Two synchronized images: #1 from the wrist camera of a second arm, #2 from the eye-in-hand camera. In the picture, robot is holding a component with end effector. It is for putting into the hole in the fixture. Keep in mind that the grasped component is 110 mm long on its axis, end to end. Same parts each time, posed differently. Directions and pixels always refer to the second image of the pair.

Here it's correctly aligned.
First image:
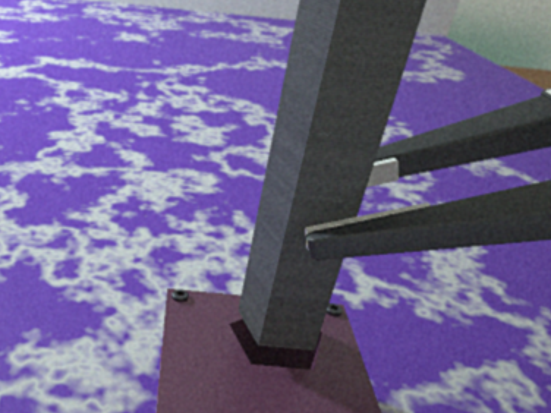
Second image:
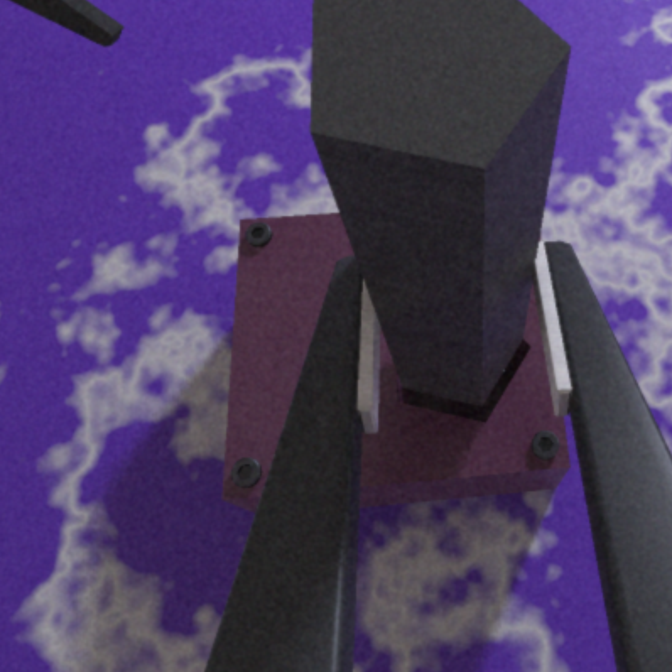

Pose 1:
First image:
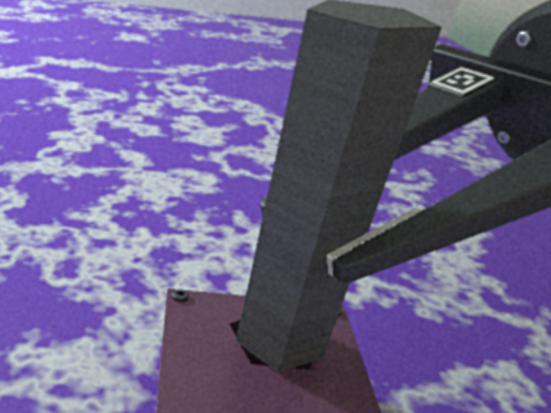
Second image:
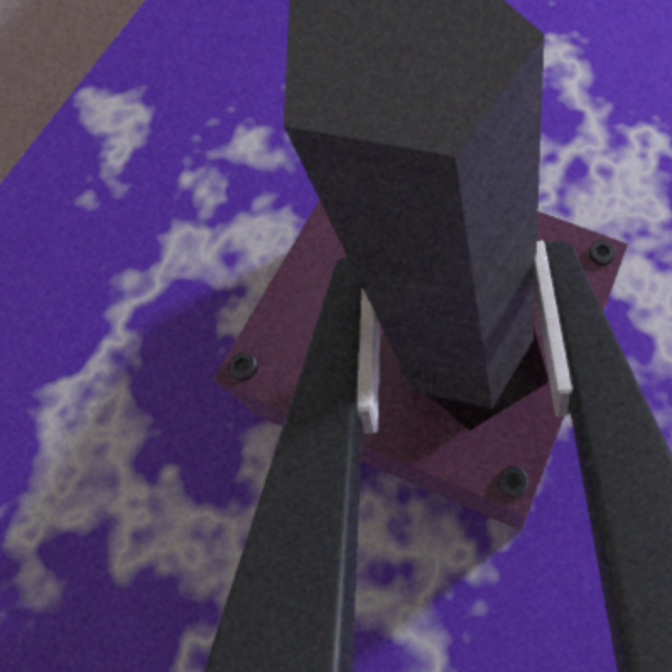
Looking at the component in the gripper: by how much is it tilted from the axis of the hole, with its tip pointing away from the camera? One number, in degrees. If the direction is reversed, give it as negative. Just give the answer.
-1
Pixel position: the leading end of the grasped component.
[466, 346]
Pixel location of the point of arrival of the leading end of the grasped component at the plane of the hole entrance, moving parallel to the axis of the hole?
[466, 348]

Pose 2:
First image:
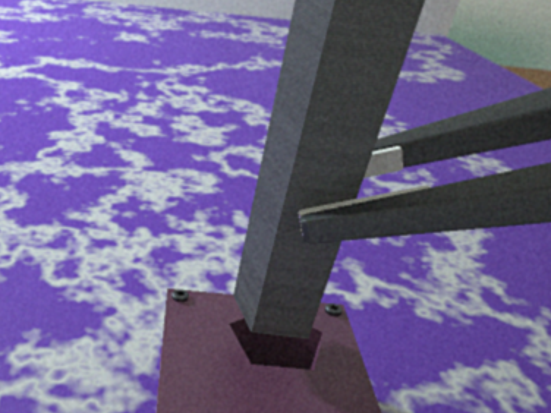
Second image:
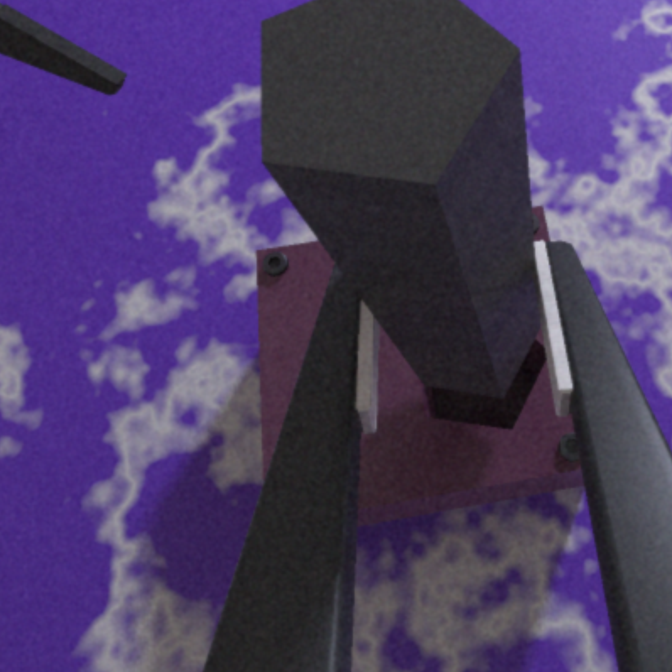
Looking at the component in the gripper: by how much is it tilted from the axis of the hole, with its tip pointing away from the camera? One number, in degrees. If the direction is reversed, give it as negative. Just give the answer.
0
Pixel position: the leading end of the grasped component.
[474, 338]
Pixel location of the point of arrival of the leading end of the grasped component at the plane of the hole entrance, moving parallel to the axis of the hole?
[476, 353]

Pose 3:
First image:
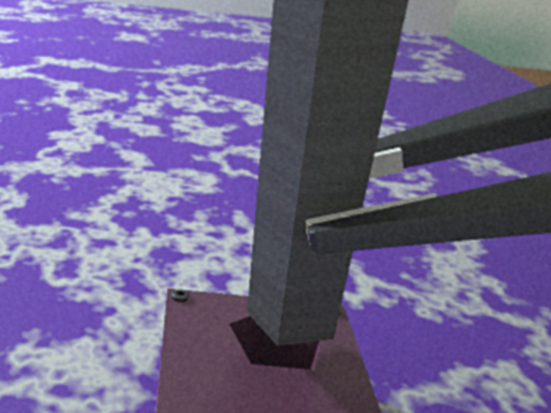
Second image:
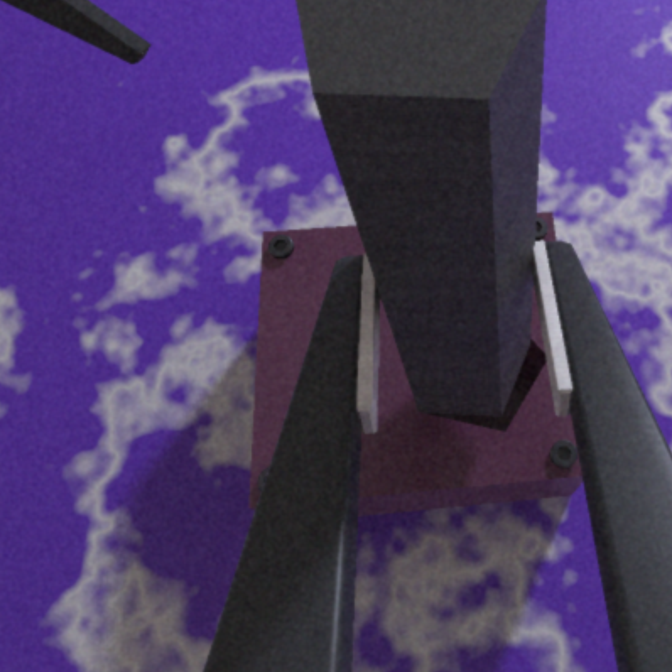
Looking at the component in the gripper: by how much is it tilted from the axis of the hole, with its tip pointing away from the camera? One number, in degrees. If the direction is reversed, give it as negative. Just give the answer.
-6
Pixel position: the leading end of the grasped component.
[464, 360]
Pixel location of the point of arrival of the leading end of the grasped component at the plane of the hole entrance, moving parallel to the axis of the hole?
[465, 374]

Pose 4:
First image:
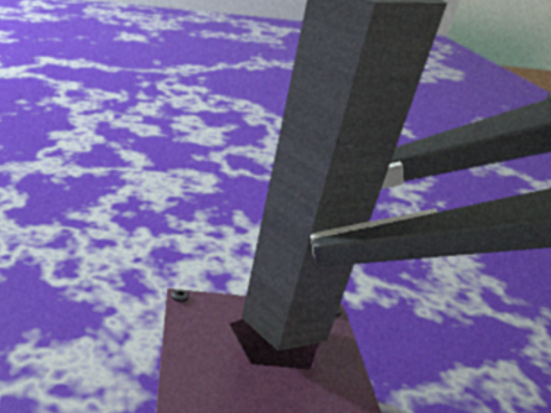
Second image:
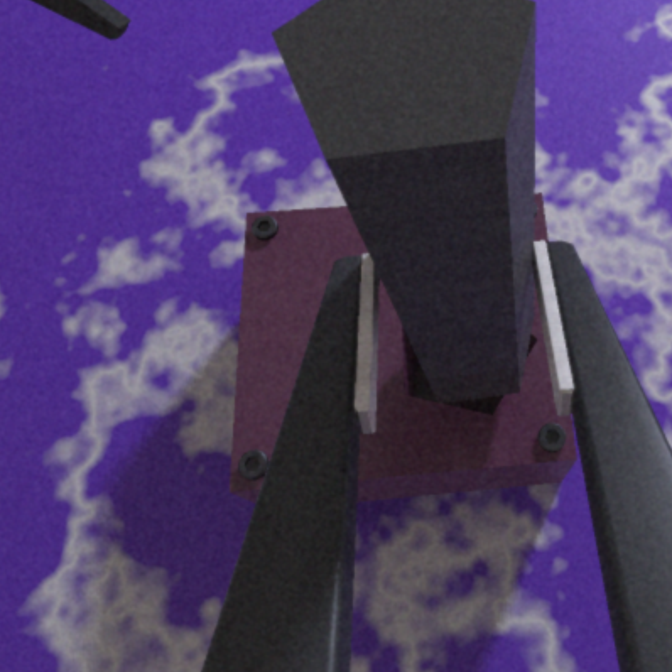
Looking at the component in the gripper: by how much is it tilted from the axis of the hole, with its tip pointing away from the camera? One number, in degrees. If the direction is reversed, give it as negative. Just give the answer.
-1
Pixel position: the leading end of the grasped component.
[473, 344]
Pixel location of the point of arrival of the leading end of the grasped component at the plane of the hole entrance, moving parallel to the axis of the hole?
[473, 352]

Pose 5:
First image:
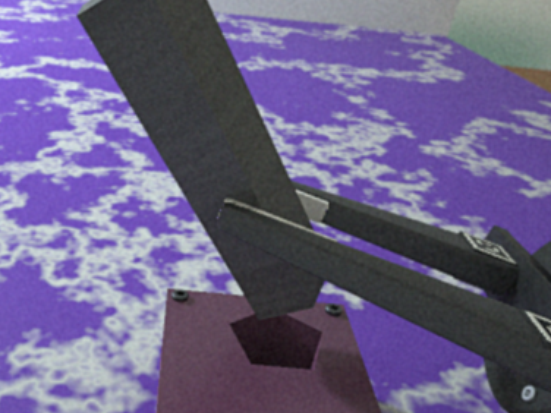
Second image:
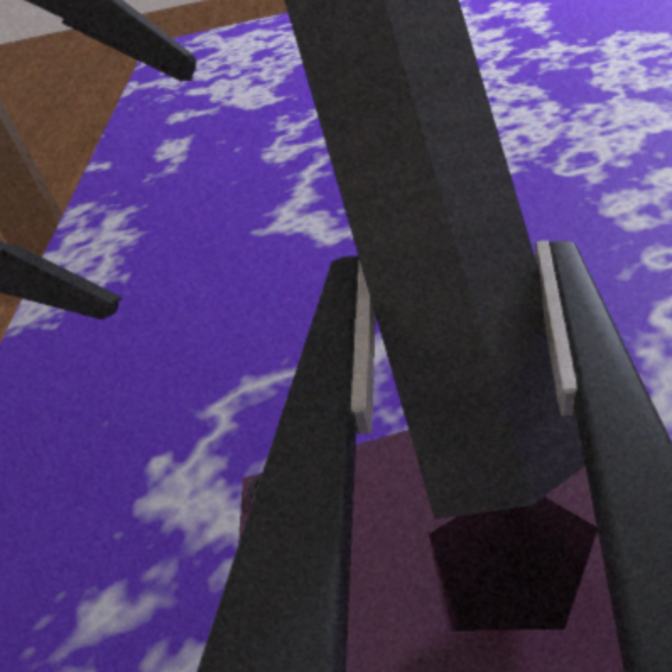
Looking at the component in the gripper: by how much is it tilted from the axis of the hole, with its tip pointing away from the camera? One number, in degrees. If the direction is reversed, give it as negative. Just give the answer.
-34
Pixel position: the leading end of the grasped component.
[510, 482]
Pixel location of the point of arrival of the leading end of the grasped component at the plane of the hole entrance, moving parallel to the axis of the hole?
[525, 550]
